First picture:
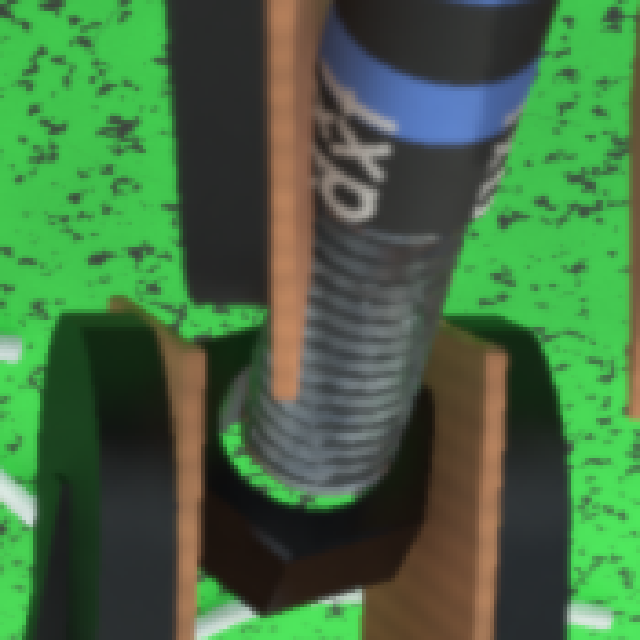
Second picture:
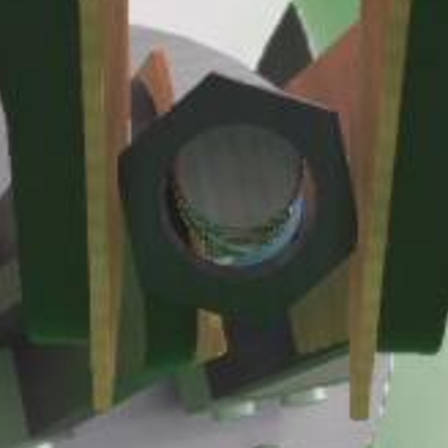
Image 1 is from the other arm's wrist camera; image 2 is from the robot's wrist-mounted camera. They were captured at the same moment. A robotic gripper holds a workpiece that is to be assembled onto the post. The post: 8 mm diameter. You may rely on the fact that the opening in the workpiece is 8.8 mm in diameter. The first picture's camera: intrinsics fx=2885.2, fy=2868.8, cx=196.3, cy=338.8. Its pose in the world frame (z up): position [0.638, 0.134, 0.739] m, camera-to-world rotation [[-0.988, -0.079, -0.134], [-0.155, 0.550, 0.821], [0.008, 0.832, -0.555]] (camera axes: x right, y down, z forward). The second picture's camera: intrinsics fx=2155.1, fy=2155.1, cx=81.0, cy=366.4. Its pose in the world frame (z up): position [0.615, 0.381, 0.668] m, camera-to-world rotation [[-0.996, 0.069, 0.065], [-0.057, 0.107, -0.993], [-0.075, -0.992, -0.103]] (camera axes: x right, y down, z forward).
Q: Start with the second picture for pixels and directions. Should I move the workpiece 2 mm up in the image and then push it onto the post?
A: No. Tilt the workpiece's back end 11 degrees up in the image, pivoting on its leading end. Then make that move, and push it straight on.
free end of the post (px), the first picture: (316, 436)
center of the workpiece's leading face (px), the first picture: (307, 428)
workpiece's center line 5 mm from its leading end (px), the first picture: (287, 475)
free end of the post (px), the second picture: (237, 167)
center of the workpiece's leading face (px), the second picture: (238, 192)
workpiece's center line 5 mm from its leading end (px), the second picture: (238, 199)
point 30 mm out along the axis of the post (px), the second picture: (241, 89)
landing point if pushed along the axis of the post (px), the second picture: (238, 195)
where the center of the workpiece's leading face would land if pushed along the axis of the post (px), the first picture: (312, 410)
